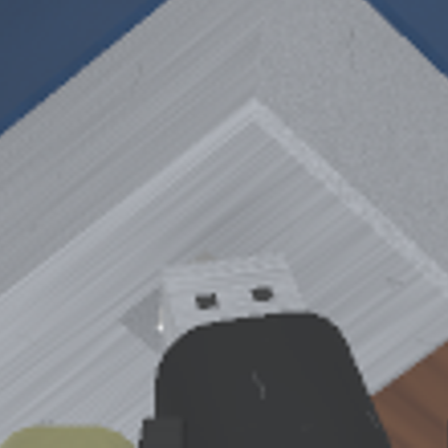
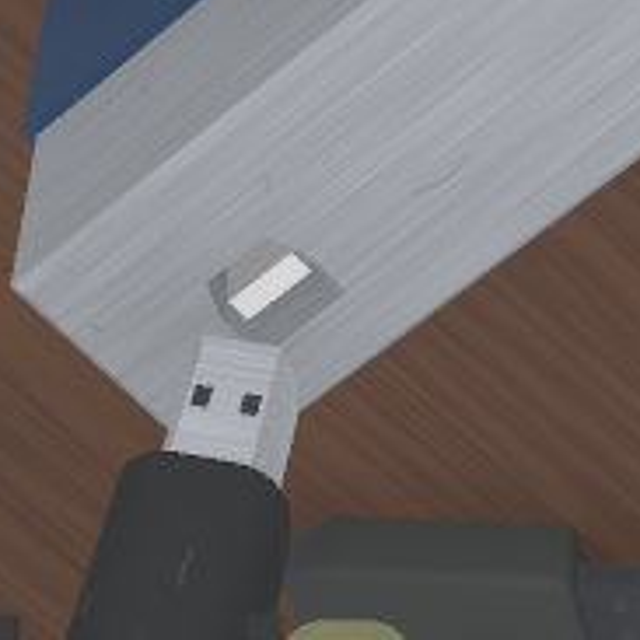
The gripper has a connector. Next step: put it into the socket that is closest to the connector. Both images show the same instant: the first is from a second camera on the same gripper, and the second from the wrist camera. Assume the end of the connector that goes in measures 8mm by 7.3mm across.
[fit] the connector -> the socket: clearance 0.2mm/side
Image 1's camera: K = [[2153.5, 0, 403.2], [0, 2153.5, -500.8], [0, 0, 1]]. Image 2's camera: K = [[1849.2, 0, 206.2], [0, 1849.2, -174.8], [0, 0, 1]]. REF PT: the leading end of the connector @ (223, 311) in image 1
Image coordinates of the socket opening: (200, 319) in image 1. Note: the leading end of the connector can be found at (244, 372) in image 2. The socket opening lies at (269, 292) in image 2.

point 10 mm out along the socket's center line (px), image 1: (186, 428)
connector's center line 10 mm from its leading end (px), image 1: (247, 387)
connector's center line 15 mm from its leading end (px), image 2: (196, 546)
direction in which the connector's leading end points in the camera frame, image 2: [0.23, -0.53, 0.81]
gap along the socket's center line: 4.1 mm
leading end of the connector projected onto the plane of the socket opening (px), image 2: (243, 339)
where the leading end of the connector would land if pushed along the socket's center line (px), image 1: (228, 269)
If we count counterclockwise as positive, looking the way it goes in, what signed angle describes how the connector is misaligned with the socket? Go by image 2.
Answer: -42°
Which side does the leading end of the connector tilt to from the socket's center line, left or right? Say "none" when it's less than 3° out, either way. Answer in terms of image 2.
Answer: right
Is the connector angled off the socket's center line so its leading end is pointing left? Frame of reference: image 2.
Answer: no
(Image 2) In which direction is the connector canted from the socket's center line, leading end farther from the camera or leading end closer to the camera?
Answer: closer
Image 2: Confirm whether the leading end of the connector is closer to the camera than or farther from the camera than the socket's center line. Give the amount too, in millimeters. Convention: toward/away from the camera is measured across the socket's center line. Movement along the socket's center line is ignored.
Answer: 4.0 mm farther
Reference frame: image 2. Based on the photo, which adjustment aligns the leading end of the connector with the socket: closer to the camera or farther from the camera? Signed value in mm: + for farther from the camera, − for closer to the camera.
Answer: -4.0
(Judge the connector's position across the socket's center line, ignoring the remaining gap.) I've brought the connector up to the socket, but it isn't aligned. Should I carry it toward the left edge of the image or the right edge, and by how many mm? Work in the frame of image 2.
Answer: The right edge, 2.1 mm
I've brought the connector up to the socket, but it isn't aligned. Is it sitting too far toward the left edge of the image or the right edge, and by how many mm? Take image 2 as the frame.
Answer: The left edge, 2.1 mm
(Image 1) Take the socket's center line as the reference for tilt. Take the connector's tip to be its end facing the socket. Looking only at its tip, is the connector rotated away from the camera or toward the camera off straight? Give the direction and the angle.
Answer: Away from the camera, 15°
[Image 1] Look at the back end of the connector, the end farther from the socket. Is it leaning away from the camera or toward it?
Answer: Toward it
